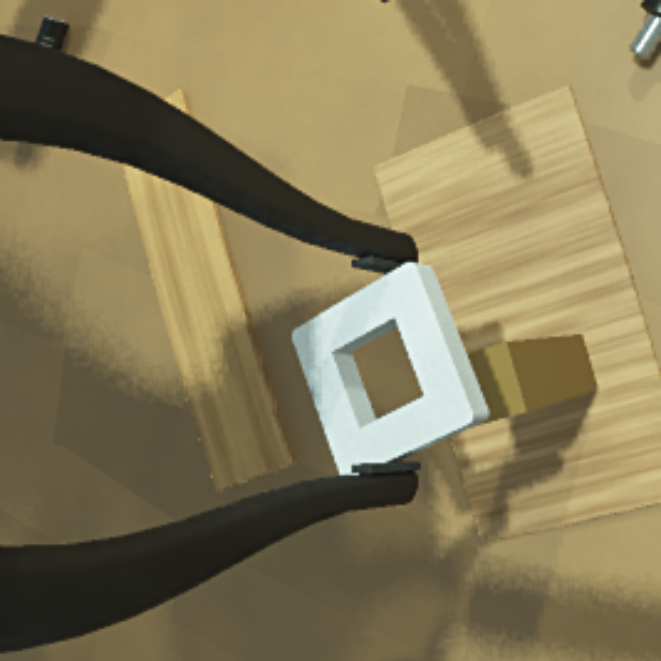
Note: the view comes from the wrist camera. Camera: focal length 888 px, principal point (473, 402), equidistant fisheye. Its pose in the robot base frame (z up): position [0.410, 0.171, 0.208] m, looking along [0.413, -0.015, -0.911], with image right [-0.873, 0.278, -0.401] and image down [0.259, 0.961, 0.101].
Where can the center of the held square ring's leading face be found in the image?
(395, 372)

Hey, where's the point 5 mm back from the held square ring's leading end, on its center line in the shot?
(379, 373)

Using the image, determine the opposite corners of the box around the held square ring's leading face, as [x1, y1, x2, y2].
[310, 262, 492, 477]

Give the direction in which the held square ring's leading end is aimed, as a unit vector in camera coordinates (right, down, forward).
[0.47, -0.05, 0.88]

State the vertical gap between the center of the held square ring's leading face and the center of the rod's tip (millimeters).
18.5 mm

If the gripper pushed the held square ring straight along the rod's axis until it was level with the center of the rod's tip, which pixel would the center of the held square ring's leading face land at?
(440, 365)

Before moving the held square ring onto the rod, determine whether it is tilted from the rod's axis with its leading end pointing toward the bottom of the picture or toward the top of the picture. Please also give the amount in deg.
down, 3.6 degrees

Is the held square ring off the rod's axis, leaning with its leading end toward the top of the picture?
no

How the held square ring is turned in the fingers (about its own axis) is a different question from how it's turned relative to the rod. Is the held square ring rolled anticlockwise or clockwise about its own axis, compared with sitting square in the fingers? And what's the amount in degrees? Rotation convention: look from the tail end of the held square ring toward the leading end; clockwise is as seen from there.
anticlockwise, 21.8 degrees

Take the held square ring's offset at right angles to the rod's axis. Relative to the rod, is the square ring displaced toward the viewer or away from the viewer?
Away from the viewer

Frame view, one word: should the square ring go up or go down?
down

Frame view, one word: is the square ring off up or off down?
up

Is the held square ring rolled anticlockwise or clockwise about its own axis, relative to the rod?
anticlockwise

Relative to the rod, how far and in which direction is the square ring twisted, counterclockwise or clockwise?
It's twisted 7.7° counterclockwise.

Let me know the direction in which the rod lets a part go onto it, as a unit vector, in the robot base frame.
[0.00, 0.00, -1.00]

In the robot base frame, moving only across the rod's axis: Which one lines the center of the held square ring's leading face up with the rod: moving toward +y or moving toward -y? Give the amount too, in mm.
+y, 6.3 mm

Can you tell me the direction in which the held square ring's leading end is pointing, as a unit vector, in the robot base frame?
[-0.05, 0.07, -1.00]

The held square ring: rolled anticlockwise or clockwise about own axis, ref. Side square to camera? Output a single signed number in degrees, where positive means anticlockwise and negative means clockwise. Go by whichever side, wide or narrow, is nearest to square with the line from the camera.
21.6
